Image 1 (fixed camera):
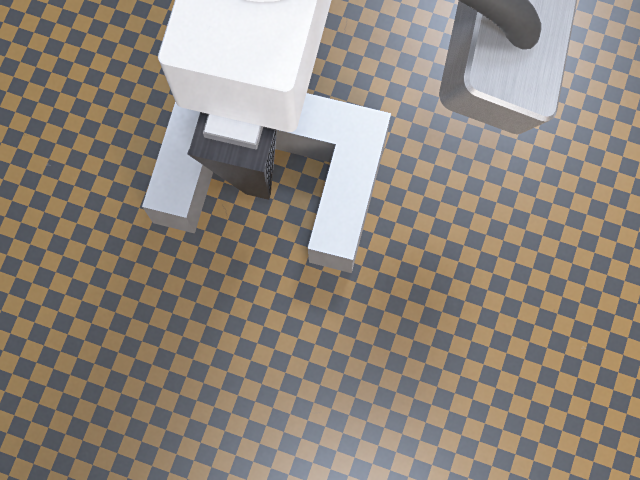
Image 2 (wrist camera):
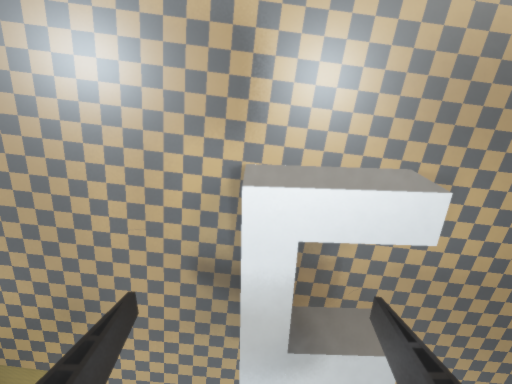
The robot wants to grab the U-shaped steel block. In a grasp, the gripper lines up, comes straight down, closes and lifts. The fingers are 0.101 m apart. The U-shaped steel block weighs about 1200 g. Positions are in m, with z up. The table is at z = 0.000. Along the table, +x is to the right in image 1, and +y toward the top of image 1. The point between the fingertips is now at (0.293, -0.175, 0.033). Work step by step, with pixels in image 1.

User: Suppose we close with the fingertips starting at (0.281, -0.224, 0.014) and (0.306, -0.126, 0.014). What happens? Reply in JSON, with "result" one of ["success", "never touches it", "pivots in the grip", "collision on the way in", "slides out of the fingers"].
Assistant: Open fingertips: (261, 202) and (309, 25)
Their height above the table: 0.014 m
Way in: clear.
The fingers overlap it by 0.017 m from their tips.
Width at the pads: 0.022 m
Once gripped, the pads press on it head-on.
Weight: about 1200 g
Center of mass: (273, 155), 0.019 m horizontally from the middle of where it's gripped
The pads can hold that.
Answer: {"result": "success"}
